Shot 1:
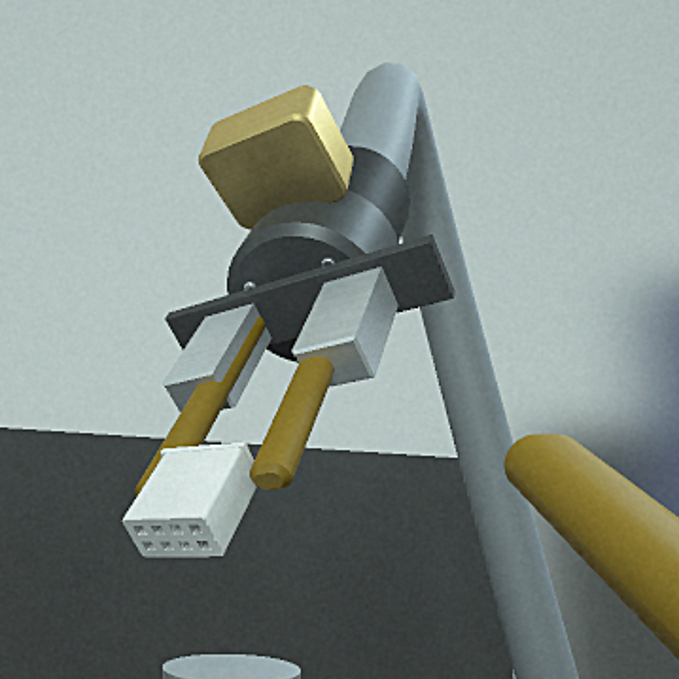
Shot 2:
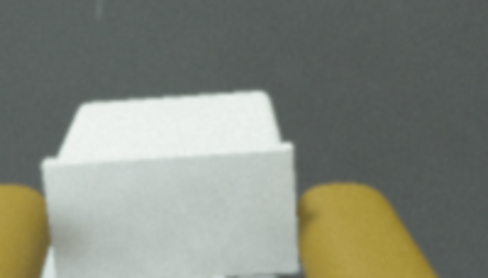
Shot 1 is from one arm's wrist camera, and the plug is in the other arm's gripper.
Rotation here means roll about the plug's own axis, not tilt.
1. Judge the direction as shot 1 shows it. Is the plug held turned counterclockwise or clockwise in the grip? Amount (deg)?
4.5 degrees clockwise
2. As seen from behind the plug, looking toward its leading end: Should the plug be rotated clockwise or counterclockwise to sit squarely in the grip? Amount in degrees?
4.5 degrees clockwise
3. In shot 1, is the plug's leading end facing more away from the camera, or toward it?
Toward
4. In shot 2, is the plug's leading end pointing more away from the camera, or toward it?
Away
